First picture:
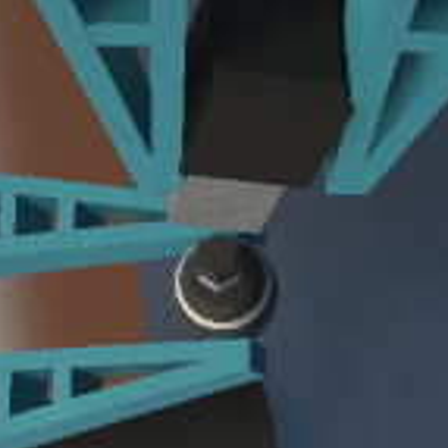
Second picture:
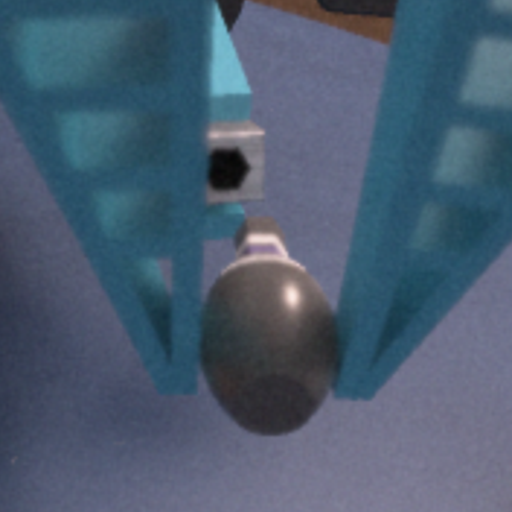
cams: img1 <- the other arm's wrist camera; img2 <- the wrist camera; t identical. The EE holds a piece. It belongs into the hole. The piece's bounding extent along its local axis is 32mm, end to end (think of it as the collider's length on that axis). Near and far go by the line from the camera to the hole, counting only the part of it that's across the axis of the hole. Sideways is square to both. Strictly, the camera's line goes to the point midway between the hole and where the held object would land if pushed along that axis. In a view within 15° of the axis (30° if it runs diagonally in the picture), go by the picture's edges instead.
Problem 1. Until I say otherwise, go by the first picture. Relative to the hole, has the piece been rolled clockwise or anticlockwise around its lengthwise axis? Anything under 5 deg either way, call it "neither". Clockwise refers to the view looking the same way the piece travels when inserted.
neither
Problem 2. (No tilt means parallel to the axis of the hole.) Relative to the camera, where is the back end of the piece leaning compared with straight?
Away from the camera
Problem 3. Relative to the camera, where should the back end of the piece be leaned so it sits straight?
Toward the camera
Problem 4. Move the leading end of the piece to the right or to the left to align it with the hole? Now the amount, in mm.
4.0 mm left
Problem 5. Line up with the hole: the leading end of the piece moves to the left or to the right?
Left
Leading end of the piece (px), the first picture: (216, 254)
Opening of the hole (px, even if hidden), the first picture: (212, 187)
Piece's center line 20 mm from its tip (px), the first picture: (225, 289)
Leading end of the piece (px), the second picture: (259, 231)
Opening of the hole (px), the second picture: (225, 169)
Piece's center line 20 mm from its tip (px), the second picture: (267, 331)
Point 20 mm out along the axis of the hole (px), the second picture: (268, 207)
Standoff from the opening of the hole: 16.1 mm
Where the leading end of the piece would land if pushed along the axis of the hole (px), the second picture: (226, 199)
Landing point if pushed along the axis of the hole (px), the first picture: (249, 191)
